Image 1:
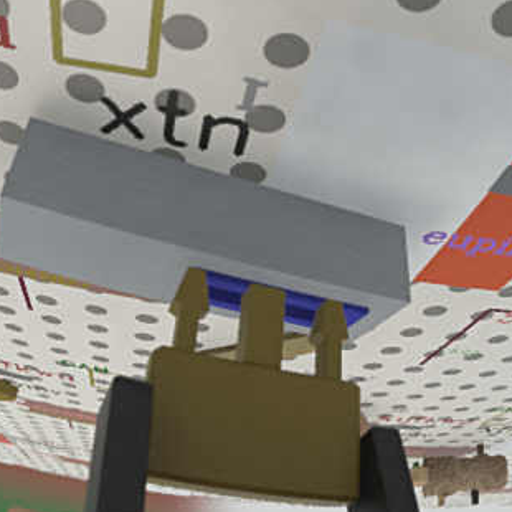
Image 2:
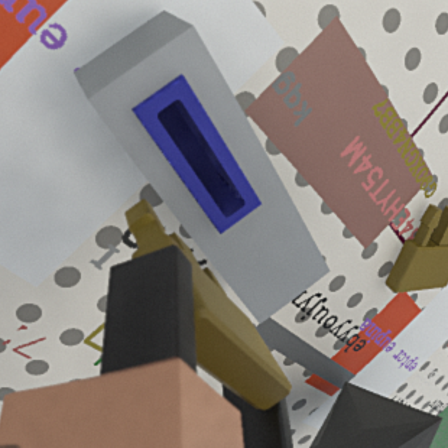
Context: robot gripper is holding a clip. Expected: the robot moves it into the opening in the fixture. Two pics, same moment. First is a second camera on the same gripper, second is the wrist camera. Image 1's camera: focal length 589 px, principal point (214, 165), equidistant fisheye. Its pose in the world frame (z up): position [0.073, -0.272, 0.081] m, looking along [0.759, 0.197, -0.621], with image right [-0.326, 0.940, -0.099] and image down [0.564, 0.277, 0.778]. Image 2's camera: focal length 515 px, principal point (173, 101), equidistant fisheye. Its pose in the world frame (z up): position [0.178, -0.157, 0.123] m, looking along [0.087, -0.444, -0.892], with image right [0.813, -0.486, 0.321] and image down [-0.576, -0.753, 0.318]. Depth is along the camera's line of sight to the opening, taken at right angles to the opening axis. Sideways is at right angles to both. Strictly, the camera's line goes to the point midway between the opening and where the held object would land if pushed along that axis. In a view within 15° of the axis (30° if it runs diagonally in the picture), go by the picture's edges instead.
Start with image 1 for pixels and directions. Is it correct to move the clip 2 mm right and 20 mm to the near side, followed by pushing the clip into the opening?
Not yet. That move goes the wrong way. Tilt the clip's rear end 2 deg to the far side, pivoting on its leading end. Roll it 3 deg clockwise, as seen from its rear end. Shift the clip 2 mm right and 20 mm to the far side. Then push it straight in.
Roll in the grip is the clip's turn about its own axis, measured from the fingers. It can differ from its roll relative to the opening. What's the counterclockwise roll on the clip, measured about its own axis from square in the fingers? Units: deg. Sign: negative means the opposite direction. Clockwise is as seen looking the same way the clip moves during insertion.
4
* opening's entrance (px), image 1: (273, 307)
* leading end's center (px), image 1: (263, 291)
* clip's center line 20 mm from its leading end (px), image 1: (255, 388)
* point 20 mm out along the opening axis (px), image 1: (268, 390)
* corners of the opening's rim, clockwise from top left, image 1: (203, 284), (348, 317), (335, 327), (194, 295)
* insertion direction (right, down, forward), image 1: [0.10, -0.78, 0.62]
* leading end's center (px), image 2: (171, 246)
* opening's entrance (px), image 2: (204, 163)
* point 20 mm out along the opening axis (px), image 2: (241, 204)
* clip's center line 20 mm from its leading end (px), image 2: (201, 301)
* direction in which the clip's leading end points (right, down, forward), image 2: [-0.30, -0.35, 0.88]
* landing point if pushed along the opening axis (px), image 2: (163, 232)
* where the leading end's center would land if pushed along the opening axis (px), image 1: (265, 264)
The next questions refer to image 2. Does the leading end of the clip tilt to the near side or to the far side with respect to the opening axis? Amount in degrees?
1 deg to the near side
